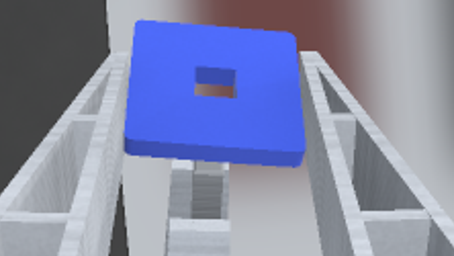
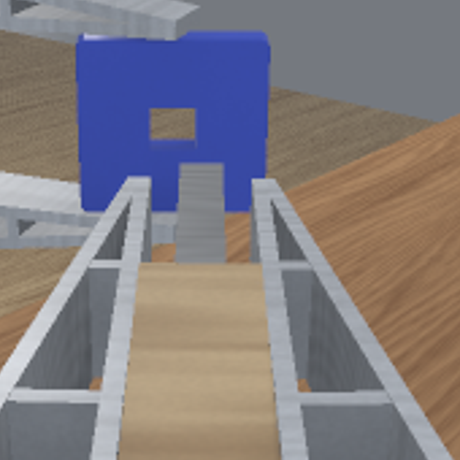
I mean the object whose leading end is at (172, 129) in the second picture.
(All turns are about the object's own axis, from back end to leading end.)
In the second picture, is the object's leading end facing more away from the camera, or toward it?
toward
